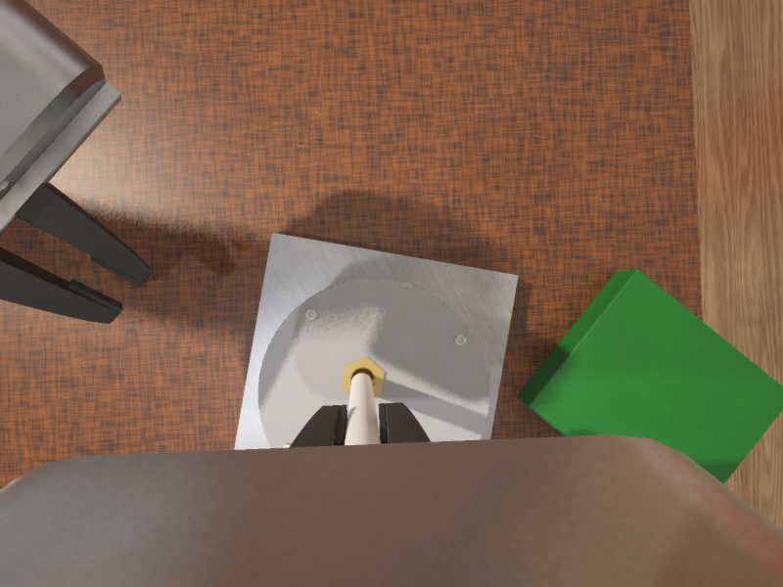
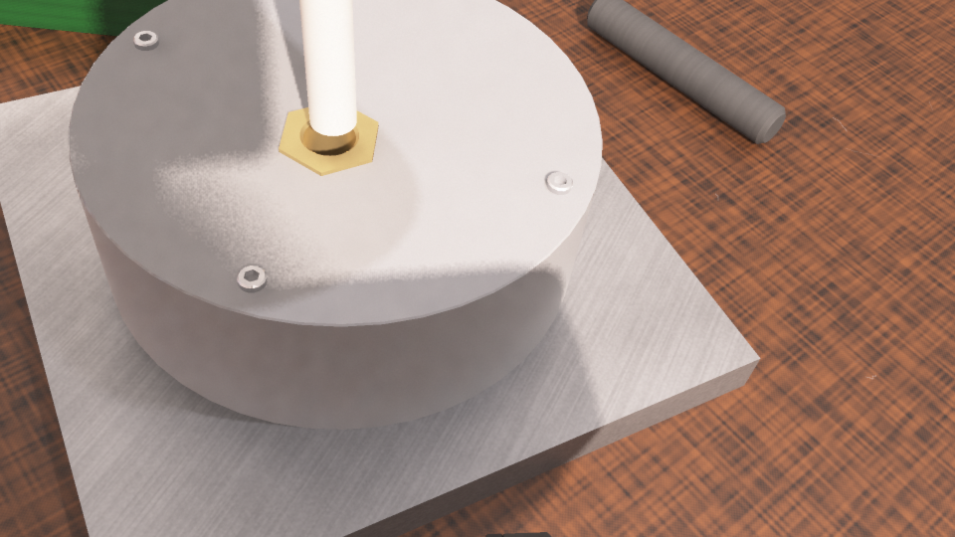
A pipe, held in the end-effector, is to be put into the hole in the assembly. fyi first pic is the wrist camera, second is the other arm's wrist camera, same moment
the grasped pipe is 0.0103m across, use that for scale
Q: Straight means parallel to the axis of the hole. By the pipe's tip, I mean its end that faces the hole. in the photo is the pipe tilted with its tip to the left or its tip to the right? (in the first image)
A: left
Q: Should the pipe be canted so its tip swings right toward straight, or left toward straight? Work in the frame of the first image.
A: Right
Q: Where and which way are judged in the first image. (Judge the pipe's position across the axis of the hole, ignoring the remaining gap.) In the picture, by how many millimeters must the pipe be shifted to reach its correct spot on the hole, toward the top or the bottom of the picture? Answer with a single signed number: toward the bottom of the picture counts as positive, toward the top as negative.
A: -0.7 mm
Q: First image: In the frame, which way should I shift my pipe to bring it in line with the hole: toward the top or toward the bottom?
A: top
